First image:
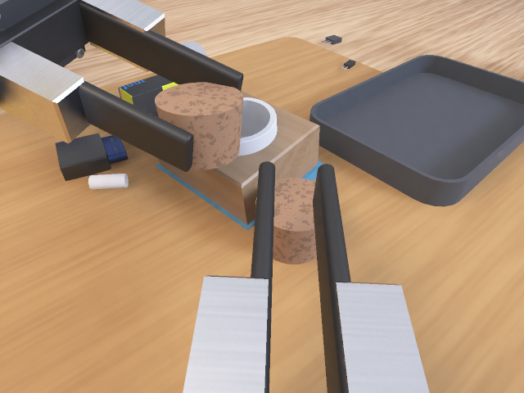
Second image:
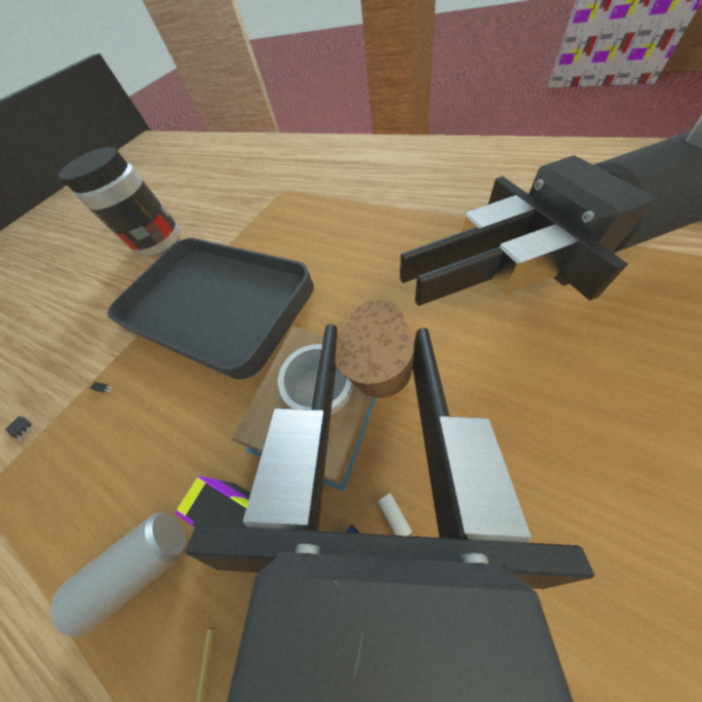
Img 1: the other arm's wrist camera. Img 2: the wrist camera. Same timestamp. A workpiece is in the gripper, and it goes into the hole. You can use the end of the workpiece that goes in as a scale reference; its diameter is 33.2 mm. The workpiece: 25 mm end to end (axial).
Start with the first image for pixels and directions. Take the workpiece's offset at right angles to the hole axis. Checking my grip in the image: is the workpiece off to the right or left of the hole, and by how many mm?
Left, 18.1 mm
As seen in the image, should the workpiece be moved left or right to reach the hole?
Right
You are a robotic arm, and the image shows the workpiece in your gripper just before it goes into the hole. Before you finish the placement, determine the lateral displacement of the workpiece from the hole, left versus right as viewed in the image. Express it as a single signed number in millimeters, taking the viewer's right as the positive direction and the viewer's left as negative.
-18.1 mm
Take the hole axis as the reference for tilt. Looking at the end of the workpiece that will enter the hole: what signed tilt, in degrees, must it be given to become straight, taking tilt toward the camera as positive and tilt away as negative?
-9°
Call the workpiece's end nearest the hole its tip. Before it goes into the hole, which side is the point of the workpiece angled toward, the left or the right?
It's angled toward the left.
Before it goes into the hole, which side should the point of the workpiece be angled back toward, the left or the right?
It should be angled back toward the right.
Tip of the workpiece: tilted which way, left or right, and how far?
6° to the left
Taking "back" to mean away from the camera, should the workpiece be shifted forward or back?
back
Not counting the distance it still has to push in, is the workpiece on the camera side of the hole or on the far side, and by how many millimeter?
On the camera side, 29.7 mm.
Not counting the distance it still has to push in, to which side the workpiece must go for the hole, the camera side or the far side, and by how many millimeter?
To the far side, 29.7 mm.
